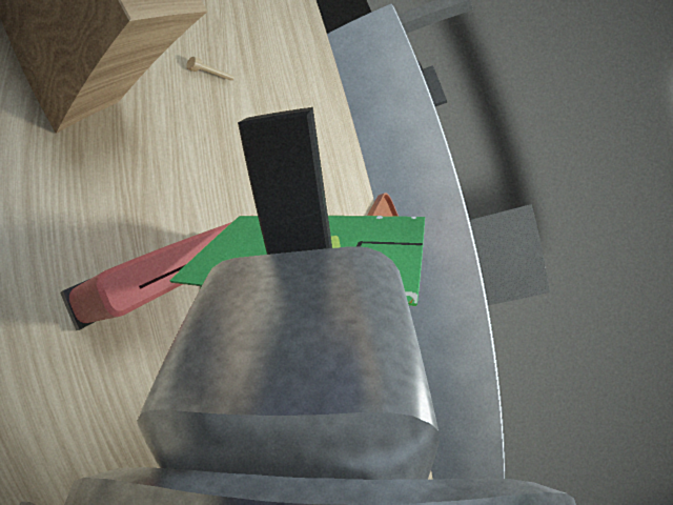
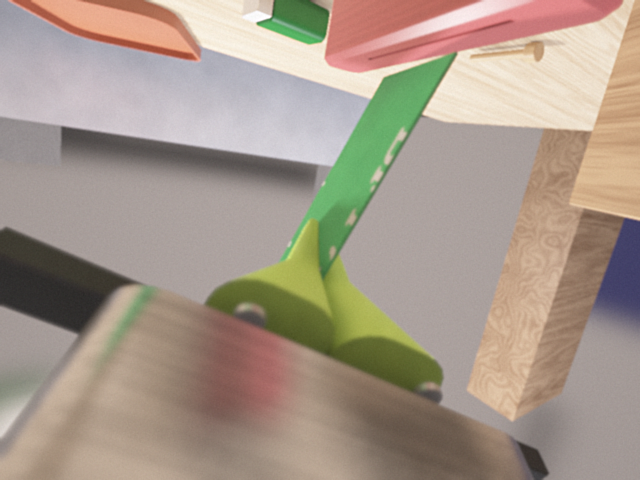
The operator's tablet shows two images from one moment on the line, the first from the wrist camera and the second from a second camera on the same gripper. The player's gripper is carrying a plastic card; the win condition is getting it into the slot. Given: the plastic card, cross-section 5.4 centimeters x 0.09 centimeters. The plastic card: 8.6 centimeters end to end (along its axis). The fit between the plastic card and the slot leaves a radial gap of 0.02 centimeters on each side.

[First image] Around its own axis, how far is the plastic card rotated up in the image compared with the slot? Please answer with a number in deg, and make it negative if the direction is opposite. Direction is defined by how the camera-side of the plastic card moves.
-14.5
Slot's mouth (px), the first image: [191, 263]
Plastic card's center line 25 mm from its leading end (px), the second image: [365, 148]
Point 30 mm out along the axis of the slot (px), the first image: [240, 246]
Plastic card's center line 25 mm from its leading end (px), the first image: [258, 246]
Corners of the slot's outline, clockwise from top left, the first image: [140, 285], [232, 243], [233, 246], [142, 288]
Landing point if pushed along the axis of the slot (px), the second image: [415, 55]
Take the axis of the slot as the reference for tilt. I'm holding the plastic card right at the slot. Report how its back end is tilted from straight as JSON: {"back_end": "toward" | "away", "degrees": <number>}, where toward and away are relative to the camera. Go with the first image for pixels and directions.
{"back_end": "away", "degrees": 8.8}
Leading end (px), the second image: [412, 67]
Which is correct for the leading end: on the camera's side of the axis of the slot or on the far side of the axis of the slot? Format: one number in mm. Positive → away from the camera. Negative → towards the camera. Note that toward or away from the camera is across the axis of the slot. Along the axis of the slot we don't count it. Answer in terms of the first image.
9.2
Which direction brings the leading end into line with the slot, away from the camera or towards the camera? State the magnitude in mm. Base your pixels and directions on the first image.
9.2 mm towards
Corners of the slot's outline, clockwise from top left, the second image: [368, 58], [506, 20], [510, 22], [372, 59]
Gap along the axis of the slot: 3.2 mm
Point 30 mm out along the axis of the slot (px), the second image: [396, 166]
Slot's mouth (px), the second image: [422, 44]
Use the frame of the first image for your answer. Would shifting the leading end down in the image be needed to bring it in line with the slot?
Yes
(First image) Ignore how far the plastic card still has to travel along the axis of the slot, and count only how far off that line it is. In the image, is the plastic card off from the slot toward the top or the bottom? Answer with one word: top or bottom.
top
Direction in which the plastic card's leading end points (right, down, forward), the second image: [0.49, -0.85, -0.20]
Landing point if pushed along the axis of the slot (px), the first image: [203, 246]
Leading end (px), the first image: [208, 244]
